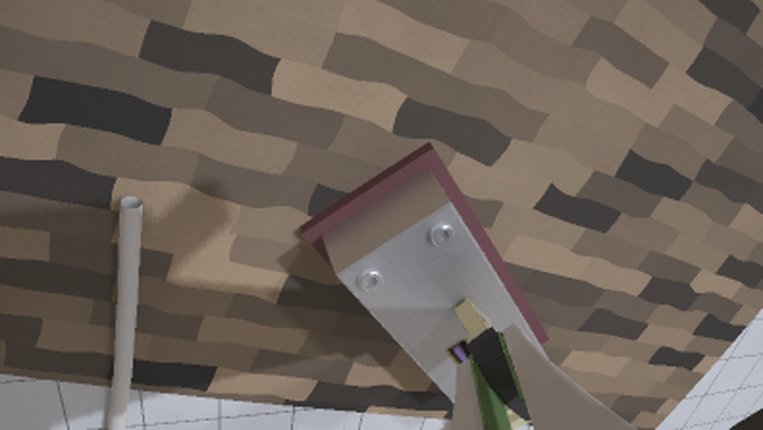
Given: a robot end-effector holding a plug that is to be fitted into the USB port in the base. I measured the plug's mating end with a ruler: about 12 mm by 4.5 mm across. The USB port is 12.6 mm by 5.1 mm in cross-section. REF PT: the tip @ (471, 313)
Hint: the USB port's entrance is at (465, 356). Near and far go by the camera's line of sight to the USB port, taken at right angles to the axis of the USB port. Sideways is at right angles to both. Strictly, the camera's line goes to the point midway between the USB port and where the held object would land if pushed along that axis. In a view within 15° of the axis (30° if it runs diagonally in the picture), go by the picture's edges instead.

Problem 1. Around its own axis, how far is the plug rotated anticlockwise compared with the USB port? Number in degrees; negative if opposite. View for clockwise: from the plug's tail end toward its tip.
+7
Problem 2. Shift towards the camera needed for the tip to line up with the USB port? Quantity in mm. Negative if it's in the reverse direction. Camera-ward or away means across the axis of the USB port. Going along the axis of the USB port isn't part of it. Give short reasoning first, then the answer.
Tip at (471, 313), USB port at (465, 356)
Gap along the axis ≈ 0.6 mm
Pushed straight in, it lands at (470, 312)
Its miss has a component of 36.1 px nearer to the camera
Scale that way ≈ 2.46 px/mm
Offset = 36.1 / 2.46 = 14.7 mm
Answer: -14.7
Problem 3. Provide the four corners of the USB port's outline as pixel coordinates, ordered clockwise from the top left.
(447, 349), (464, 339), (482, 362), (466, 372)
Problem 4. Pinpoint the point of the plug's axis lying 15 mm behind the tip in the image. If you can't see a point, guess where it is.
(497, 357)
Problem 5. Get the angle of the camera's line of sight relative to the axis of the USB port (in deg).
52
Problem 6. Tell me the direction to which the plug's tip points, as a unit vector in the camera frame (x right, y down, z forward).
[-0.36, -0.70, 0.62]
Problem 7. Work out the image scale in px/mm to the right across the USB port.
3.8
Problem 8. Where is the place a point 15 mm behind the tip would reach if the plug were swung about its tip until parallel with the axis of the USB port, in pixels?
(494, 356)
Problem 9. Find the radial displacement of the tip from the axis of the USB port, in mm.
16.1
